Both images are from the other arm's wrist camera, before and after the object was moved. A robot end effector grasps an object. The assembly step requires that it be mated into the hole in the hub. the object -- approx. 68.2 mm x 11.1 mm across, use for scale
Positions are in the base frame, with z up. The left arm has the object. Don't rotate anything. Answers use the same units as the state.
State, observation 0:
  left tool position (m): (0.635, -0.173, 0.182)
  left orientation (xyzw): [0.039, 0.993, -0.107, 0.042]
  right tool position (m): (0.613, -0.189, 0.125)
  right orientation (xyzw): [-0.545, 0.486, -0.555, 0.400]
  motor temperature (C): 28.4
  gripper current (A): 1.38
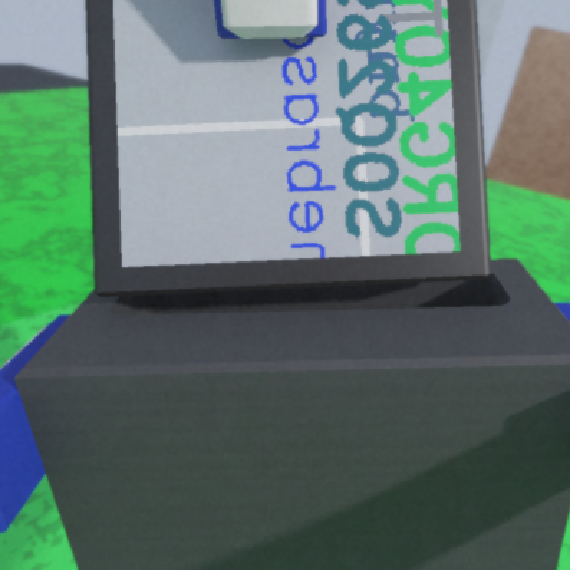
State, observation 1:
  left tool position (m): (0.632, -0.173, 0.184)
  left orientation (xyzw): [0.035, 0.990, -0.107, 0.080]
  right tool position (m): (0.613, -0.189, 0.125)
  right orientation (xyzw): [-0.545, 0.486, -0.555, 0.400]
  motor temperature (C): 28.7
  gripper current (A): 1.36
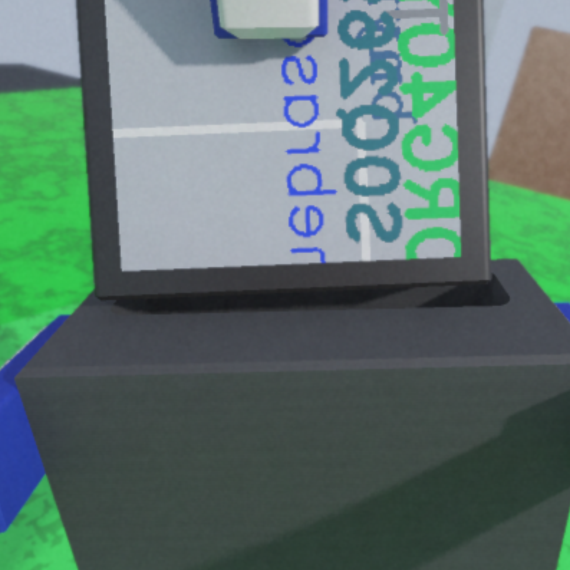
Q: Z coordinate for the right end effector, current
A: 0.125 m
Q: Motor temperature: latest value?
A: 28.7 C
